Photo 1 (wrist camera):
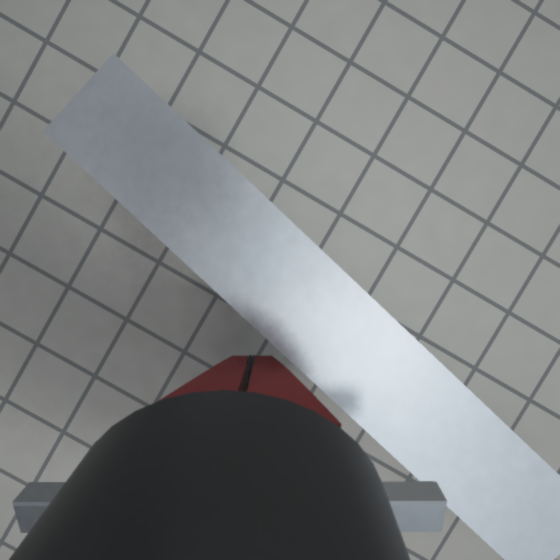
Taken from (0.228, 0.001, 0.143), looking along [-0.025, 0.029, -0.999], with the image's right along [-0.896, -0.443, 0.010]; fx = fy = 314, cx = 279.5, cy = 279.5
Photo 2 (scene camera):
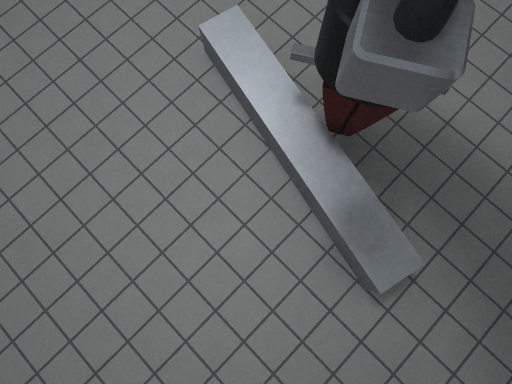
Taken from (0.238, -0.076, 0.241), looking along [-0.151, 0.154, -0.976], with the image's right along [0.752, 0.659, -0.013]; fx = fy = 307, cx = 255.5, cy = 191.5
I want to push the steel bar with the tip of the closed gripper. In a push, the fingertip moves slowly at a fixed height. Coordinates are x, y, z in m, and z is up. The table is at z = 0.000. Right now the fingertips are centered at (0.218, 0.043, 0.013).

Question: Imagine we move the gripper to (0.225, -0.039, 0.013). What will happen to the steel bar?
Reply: It slides, and turns clockwise by about 25° (seen from above).

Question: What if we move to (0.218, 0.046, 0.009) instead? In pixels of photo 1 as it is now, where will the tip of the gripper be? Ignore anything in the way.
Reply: (249, 373)
